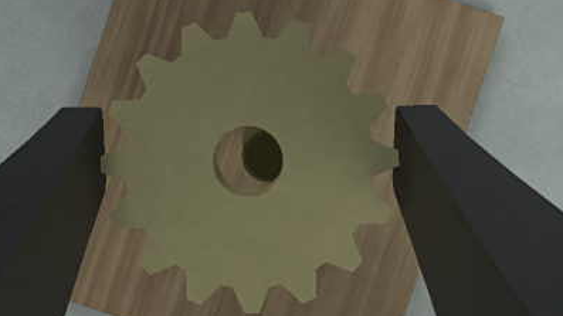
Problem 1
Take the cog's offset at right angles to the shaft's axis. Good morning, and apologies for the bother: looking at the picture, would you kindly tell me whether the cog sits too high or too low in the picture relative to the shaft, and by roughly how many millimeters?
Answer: Too high, by 1.3 mm
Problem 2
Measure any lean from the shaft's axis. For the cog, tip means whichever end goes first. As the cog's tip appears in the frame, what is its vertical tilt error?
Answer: Tip tilted down
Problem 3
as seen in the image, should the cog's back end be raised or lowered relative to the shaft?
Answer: it should be lowered.
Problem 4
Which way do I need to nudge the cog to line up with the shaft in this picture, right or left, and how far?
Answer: Right, 3.2 mm
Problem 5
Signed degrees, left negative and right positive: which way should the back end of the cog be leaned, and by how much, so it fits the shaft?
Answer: +3°
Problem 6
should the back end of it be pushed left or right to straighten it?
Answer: right
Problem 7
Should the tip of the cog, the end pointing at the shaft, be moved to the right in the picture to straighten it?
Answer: No
